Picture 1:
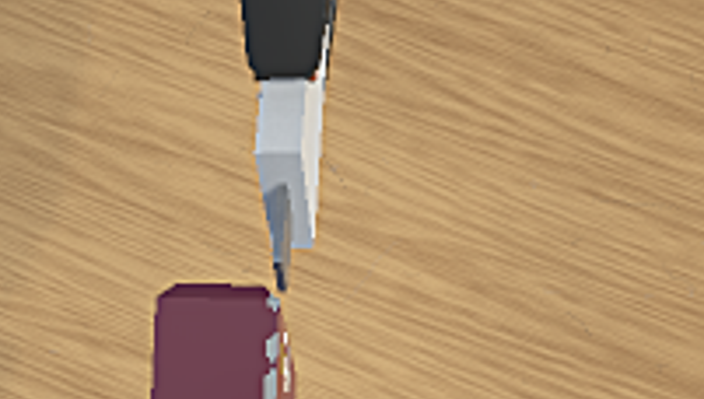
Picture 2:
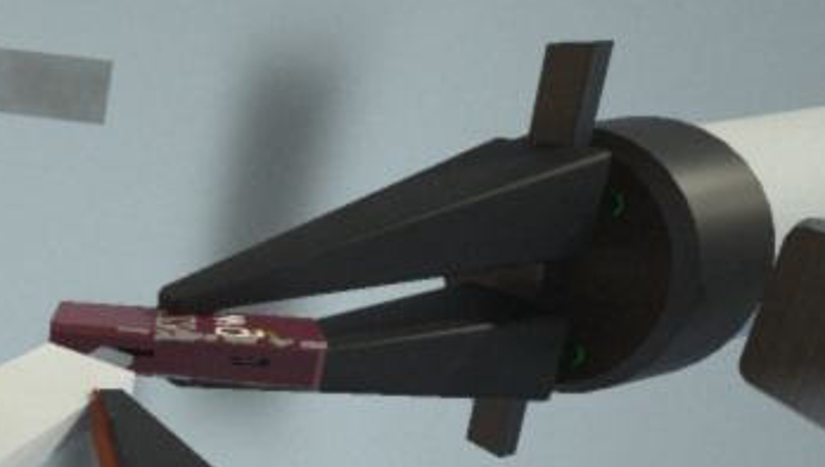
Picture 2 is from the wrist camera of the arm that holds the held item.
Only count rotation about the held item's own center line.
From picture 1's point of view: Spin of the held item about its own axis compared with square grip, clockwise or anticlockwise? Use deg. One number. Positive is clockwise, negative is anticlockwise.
-6
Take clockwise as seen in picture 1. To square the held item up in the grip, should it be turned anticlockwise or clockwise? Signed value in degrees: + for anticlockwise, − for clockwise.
-6
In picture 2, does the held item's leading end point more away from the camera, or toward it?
away
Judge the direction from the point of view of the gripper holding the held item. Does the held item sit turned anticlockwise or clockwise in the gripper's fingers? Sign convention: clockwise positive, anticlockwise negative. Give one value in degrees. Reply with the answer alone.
6
